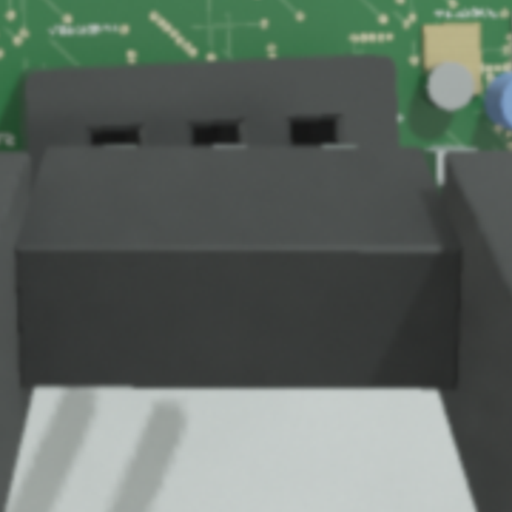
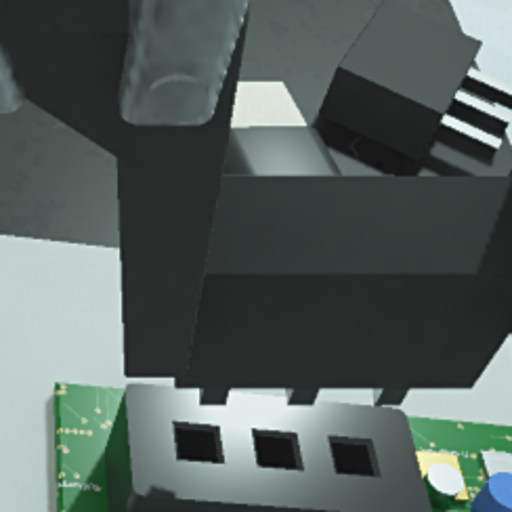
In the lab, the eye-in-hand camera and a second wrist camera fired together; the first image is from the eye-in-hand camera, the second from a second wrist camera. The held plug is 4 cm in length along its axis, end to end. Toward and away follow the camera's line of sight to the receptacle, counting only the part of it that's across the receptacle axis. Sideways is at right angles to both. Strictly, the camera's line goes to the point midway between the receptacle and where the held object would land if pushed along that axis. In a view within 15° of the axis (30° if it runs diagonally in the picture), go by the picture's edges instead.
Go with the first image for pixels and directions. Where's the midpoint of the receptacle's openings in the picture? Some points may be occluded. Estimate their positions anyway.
[217, 150]

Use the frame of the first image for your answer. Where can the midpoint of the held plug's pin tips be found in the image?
[230, 160]

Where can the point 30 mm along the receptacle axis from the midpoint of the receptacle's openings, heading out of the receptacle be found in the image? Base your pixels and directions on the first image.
[275, 175]

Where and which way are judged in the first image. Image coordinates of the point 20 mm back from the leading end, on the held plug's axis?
[233, 228]

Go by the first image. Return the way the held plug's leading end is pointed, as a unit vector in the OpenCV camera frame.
[0.03, -0.23, 0.97]

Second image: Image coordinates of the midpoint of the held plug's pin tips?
[298, 394]

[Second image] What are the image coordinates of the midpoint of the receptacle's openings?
[277, 449]

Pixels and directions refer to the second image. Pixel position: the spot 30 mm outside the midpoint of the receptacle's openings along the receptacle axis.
[353, 305]

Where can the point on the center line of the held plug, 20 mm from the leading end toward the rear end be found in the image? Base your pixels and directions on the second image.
[327, 321]

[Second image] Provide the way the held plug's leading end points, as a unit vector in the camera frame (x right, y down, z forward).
[0.00, 0.39, 0.92]

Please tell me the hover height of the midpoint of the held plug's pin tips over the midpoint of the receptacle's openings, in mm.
12

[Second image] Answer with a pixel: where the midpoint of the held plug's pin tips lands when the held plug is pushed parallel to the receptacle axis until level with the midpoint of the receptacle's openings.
[270, 448]

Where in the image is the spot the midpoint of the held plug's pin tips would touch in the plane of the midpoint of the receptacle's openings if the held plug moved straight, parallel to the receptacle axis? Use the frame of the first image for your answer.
[209, 150]

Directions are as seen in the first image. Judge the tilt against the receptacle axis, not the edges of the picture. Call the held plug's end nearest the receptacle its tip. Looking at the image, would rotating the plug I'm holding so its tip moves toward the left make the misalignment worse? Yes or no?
No

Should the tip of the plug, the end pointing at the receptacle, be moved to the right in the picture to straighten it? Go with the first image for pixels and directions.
No

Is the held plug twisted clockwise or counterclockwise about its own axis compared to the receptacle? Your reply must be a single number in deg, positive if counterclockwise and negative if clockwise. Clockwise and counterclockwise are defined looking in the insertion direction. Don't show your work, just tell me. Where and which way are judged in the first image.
-0.9

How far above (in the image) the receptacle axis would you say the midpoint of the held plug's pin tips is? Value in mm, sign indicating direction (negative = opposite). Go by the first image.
0

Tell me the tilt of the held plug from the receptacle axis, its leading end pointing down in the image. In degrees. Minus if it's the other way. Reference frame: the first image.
-14.1

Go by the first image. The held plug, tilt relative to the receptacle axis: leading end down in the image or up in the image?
up

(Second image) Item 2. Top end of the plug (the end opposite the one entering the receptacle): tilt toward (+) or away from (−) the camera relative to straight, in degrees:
17.4°

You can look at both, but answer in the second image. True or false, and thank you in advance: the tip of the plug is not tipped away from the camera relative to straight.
False
